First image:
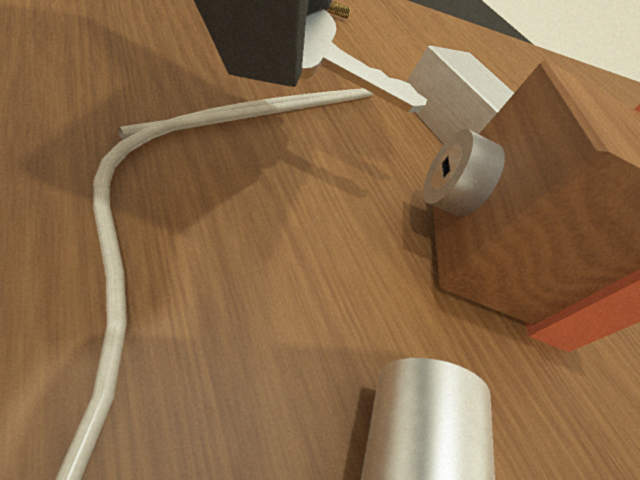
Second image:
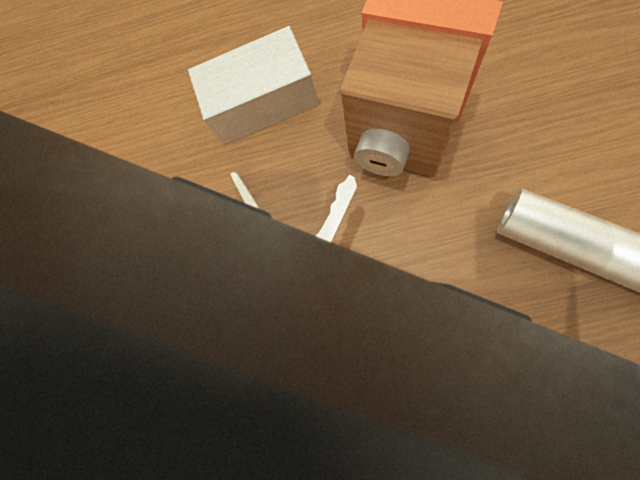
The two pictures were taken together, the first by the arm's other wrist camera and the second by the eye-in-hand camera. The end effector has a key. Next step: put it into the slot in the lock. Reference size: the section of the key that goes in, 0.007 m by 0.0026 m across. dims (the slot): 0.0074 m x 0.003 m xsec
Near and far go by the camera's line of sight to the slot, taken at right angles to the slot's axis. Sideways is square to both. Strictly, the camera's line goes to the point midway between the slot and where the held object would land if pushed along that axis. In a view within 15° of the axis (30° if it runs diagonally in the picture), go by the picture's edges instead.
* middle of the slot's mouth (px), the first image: x=446, y=166
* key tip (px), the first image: x=423, y=105
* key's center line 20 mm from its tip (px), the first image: x=356, y=69
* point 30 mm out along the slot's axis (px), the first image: x=348, y=121
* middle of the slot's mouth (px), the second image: x=378, y=163
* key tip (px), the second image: x=351, y=177
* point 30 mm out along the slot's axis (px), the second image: x=354, y=227
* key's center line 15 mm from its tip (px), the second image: x=335, y=209
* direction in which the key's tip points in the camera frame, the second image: [0.42, -0.89, 0.17]
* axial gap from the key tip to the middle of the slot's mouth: 13.2 mm
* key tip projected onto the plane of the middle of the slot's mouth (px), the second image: x=361, y=148
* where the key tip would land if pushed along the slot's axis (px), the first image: x=465, y=126
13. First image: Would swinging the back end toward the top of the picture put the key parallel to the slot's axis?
no
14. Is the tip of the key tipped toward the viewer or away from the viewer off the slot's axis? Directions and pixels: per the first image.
toward
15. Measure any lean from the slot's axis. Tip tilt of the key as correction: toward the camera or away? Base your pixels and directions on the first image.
As correction, the tip should be tilted 4° away from the camera.
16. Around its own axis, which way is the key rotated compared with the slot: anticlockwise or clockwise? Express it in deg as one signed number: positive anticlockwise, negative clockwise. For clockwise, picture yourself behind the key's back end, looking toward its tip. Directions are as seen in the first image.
-17
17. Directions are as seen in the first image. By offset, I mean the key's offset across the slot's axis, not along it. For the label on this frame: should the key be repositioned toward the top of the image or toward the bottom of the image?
Bottom
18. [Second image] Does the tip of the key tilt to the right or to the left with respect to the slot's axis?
right
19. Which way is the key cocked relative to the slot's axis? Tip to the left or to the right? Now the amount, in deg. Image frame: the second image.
right, 5°
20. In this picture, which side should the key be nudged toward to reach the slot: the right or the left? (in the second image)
It should be nudged toward the right.
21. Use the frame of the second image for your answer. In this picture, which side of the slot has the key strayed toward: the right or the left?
It has strayed toward the left.
